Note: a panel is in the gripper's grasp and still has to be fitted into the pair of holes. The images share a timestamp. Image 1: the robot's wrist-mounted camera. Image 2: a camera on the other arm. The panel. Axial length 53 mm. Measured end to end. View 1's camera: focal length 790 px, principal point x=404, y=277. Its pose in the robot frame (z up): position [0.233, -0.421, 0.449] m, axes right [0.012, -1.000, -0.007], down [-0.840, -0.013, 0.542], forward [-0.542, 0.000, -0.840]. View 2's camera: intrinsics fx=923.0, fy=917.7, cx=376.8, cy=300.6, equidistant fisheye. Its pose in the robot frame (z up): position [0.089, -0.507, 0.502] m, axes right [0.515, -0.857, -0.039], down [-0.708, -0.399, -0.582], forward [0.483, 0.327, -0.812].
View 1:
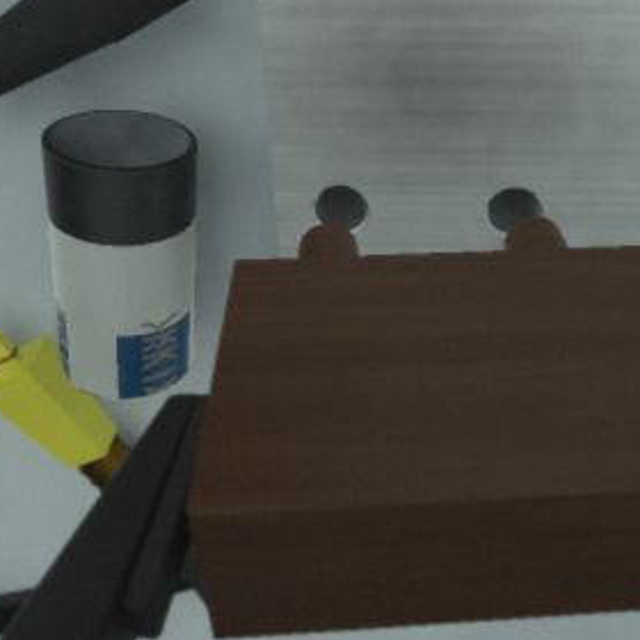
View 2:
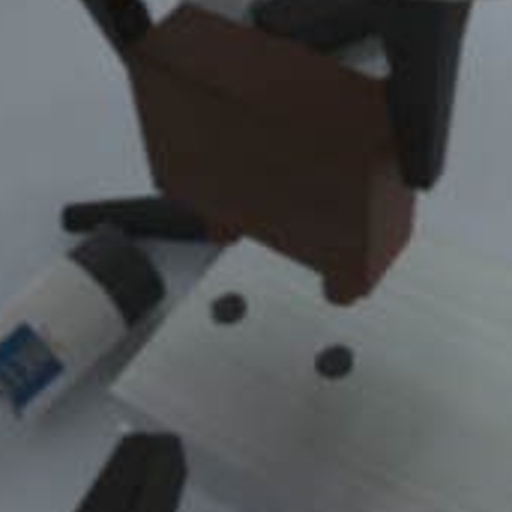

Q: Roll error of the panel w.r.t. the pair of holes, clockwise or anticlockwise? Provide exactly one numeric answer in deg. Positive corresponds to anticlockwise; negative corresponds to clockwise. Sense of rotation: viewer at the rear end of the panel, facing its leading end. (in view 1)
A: 0

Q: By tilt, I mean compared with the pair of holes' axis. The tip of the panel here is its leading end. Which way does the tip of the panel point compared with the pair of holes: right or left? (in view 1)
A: Left

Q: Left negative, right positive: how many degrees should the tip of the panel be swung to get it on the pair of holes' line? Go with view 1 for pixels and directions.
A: 5°

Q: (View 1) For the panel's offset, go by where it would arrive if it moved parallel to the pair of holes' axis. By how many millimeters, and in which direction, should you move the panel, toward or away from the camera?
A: 6 mm away from the camera

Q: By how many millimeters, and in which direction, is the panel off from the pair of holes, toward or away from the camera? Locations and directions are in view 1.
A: 6 mm toward the camera
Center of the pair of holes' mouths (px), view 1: x=426, y=211
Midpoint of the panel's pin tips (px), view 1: x=431, y=243
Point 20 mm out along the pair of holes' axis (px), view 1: x=429, y=277
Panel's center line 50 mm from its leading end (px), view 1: x=492, y=532
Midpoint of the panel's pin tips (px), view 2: x=283, y=261
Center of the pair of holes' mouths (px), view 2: x=279, y=333
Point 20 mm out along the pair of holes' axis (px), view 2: x=267, y=280
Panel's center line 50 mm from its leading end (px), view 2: x=269, y=85
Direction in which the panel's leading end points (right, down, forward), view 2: [-0.04, 0.55, 0.84]
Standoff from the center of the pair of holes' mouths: 20 mm
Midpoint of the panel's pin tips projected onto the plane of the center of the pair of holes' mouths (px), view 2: x=293, y=316
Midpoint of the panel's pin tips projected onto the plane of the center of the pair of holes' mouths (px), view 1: x=428, y=180

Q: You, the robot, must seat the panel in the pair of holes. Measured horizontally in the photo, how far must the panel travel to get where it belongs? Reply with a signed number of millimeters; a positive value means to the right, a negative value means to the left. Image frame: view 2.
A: -4 mm

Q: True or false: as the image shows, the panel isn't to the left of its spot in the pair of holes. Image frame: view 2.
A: True
